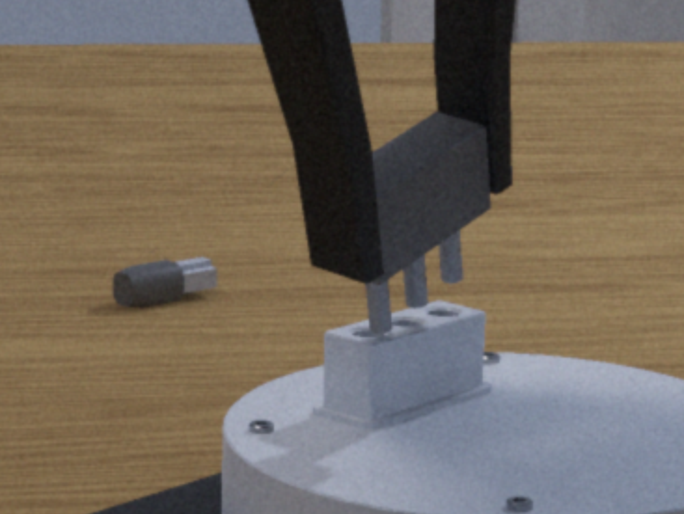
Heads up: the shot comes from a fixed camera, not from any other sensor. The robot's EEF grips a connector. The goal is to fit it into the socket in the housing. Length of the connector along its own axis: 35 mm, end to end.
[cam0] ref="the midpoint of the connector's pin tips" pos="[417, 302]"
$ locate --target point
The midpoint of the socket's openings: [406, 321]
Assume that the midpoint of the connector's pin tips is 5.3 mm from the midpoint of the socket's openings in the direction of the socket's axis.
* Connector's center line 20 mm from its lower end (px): [410, 218]
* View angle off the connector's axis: 59 degrees
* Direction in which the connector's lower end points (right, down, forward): [0.07, 0.85, 0.52]
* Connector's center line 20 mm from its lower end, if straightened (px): [420, 209]
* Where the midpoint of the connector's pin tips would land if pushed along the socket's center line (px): [416, 327]
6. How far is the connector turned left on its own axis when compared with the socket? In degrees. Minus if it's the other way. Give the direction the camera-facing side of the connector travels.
-2
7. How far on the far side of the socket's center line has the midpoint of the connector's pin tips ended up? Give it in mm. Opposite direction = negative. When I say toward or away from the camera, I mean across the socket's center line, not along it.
-4.4
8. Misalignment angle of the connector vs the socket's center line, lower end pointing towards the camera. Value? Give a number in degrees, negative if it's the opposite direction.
-16
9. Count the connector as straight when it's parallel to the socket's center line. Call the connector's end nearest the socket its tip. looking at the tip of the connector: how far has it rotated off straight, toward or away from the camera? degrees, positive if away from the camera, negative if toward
+16°
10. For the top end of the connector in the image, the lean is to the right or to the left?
left
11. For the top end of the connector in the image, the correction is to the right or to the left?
right
